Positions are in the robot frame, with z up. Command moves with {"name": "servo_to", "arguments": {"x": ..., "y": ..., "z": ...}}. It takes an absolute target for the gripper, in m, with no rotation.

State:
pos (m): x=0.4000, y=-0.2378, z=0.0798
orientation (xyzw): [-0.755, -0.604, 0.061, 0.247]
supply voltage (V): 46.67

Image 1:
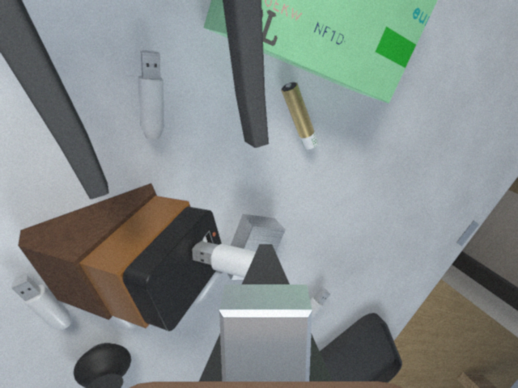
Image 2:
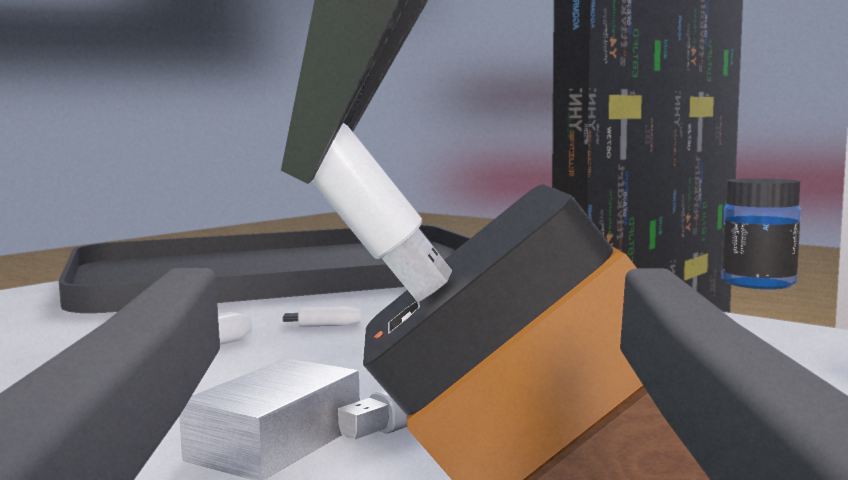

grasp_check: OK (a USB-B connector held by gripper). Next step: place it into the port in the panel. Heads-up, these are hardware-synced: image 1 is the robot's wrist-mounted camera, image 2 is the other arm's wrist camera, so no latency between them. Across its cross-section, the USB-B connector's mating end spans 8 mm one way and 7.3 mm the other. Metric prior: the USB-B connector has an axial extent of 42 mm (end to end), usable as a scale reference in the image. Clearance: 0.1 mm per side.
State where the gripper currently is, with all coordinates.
x=0.4000, y=-0.2378, z=0.0798
